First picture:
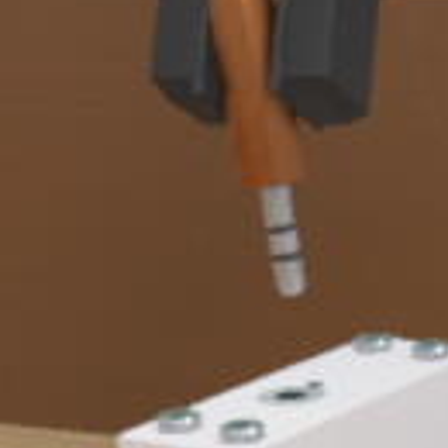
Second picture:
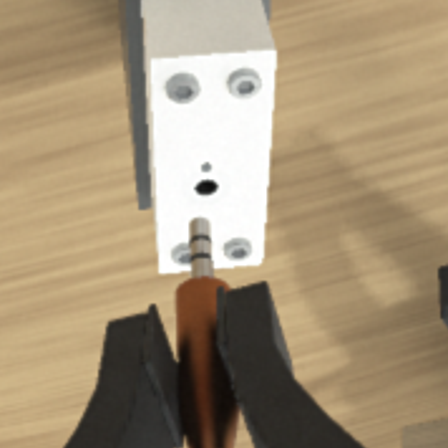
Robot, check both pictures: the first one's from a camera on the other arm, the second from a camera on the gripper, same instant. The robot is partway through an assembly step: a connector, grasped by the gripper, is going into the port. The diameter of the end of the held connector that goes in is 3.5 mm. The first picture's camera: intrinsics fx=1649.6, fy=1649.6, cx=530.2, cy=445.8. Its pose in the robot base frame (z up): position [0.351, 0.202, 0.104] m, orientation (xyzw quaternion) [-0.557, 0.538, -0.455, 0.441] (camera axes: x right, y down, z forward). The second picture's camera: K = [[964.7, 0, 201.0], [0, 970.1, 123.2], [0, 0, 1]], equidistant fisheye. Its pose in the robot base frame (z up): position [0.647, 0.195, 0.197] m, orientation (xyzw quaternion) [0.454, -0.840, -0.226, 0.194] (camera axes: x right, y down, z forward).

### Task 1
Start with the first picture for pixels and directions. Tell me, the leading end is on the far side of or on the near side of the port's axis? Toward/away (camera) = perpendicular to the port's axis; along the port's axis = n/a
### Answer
Far side

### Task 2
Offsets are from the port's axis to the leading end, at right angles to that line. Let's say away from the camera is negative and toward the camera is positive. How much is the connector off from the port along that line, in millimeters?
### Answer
-5.4 mm

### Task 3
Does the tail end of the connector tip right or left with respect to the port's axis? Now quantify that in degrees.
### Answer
Left, 5°

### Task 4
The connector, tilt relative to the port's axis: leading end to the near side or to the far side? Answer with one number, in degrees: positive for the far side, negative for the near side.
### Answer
-1

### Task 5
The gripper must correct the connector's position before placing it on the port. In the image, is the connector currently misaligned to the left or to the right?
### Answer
To the right
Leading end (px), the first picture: (291, 292)
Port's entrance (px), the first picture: (291, 395)
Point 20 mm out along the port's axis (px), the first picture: (277, 236)
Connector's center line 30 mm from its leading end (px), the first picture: (249, 48)
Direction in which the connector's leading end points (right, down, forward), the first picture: [0.13, 0.95, 0.30]
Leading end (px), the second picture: (199, 220)
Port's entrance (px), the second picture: (206, 187)
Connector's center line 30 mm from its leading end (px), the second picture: (208, 387)
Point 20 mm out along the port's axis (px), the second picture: (222, 279)
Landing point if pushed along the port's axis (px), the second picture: (191, 167)
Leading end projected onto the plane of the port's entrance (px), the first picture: (299, 383)

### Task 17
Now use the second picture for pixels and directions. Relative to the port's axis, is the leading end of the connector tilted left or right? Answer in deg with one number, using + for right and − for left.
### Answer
5

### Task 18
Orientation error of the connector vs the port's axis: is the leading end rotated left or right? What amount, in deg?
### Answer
Right, 5°
